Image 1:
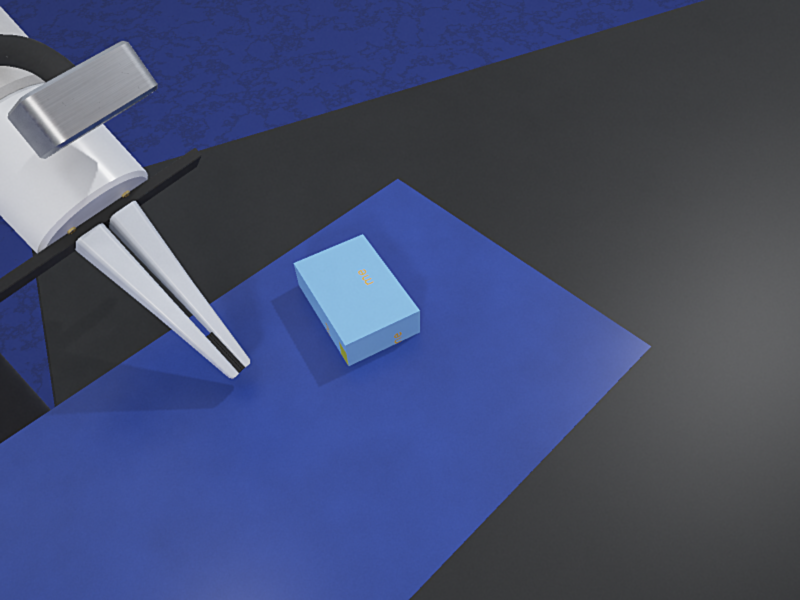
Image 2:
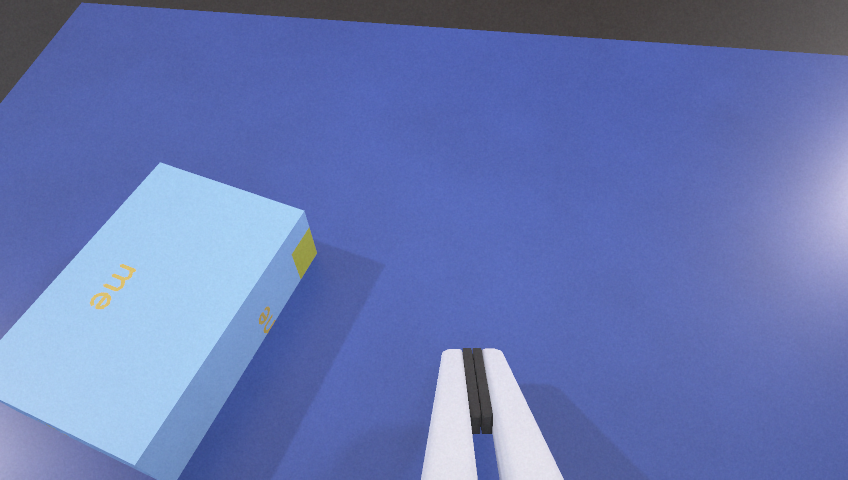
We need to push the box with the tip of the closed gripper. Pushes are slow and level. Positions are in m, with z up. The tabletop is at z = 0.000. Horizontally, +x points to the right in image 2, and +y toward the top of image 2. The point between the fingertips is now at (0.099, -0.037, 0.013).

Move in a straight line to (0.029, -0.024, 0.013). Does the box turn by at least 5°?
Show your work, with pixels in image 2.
The push goes from (471, 355) to (199, 310).
In image 2, it goes mostly left.
The center of mass is at (165, 308). Projected to the push's height, it's at (161, 303).
The push's line passes through the center of mass.
Pushing left, through the center of mass, slides it with almost no turn.
Answer: No.
